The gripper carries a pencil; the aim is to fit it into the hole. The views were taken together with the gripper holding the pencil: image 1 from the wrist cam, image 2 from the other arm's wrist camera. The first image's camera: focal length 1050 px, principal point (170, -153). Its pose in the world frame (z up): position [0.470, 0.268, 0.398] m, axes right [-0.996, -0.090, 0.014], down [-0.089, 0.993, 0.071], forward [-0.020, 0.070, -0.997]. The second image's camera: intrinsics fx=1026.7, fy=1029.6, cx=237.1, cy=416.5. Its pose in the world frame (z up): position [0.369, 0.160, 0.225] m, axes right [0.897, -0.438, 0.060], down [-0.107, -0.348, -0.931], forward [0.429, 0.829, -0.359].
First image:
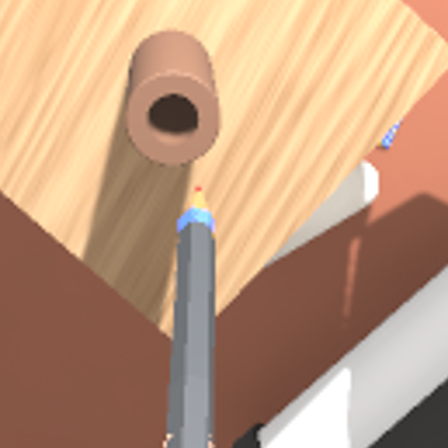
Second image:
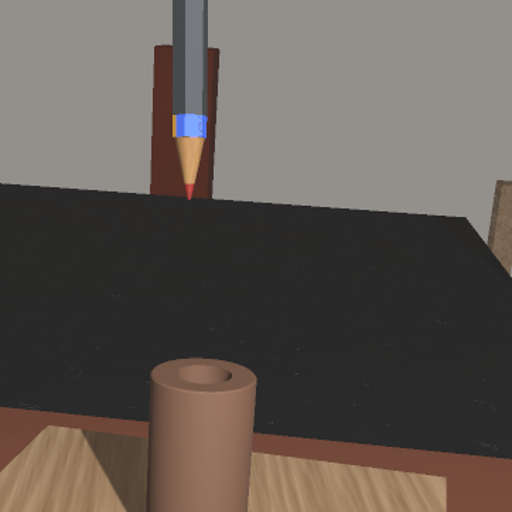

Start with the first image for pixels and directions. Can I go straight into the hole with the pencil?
No. Tilt the pencil's rear end 4° right and 10° towards the camera, pivoting on its leading end. Shift the pencil 4.4 mm left and 1.9 mm towards the camera. Then push it straight in.
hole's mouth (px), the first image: (173, 119)
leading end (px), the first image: (198, 187)
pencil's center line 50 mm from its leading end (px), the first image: (192, 367)
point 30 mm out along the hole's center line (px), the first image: (175, 166)
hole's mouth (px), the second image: (203, 374)
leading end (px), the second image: (189, 199)
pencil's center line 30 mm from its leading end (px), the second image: (190, 42)
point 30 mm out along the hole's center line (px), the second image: (210, 235)
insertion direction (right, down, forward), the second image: [-0.06, 0.93, 0.36]
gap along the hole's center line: 37.4 mm
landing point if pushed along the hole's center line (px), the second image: (181, 374)
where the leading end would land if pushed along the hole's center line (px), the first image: (192, 125)

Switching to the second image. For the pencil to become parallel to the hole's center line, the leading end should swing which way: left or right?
left

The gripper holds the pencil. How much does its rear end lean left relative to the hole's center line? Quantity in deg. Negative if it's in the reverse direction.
2

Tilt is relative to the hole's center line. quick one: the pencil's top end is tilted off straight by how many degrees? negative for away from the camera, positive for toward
-11°

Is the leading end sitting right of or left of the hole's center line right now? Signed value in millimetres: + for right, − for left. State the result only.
-4.7

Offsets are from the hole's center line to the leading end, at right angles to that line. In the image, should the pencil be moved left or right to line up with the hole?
Right
